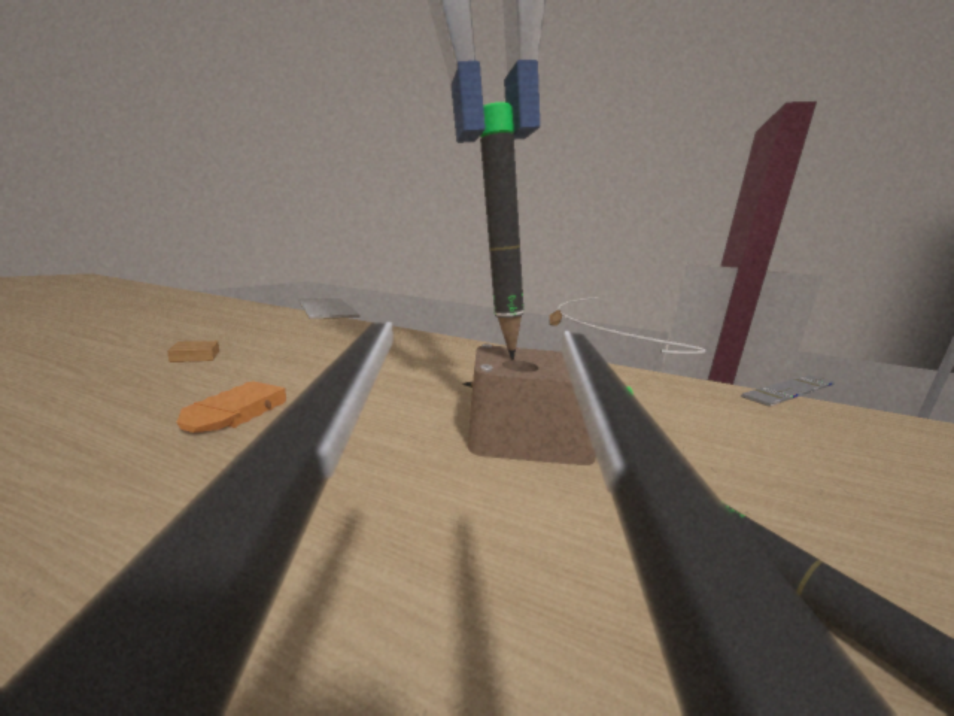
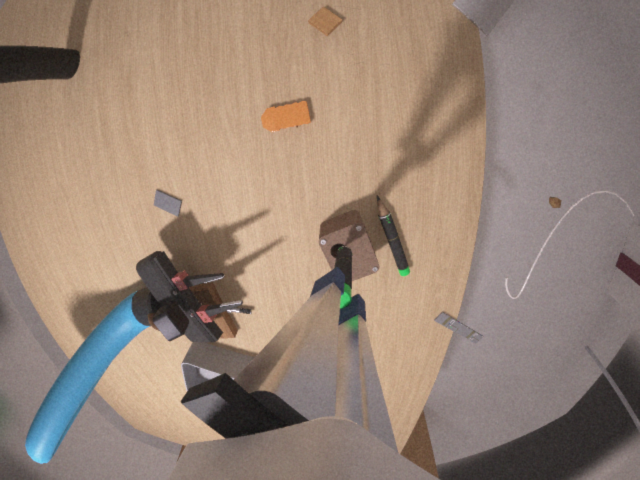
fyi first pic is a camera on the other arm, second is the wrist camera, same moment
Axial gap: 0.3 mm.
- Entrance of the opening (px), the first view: (520, 366)
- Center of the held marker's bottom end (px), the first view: (512, 359)
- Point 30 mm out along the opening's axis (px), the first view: (527, 303)
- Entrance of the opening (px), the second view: (338, 251)
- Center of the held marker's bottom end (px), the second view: (345, 245)
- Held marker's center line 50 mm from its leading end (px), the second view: (343, 264)
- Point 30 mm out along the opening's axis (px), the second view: (340, 266)
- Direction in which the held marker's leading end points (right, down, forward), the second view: [0.12, -0.28, 0.95]
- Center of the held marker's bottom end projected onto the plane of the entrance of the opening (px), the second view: (345, 245)
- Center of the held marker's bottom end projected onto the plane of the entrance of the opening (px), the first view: (512, 360)
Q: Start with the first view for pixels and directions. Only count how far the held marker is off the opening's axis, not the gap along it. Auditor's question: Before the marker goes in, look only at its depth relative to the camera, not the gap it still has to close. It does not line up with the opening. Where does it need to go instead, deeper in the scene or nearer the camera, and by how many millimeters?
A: Nearer the camera, 8 mm
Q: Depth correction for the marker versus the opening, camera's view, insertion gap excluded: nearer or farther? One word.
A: nearer
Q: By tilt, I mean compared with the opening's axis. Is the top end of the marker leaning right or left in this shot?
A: Left.
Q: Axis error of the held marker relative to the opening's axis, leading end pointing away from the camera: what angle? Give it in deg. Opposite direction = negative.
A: +2
